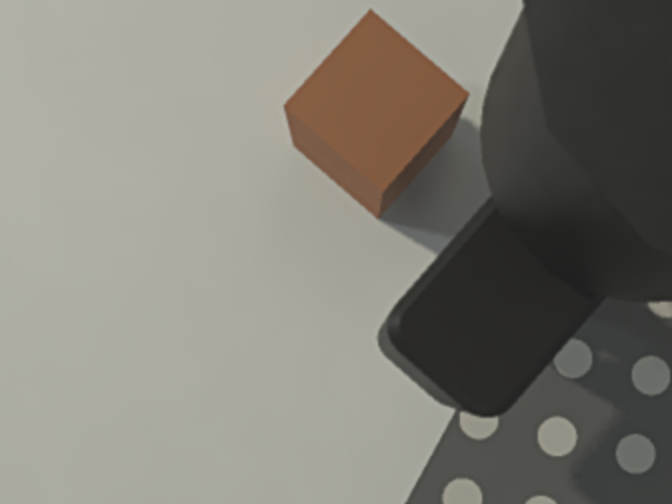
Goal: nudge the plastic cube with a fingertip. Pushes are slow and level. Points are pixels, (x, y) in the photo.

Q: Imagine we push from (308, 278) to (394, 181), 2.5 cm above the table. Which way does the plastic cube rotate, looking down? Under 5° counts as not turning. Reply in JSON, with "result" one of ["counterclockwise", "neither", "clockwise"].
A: {"result": "counterclockwise"}
